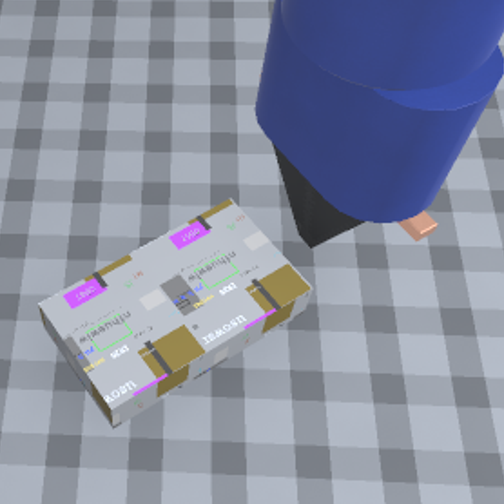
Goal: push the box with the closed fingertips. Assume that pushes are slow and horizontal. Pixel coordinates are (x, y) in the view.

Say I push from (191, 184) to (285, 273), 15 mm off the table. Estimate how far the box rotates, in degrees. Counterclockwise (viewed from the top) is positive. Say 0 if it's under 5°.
-37
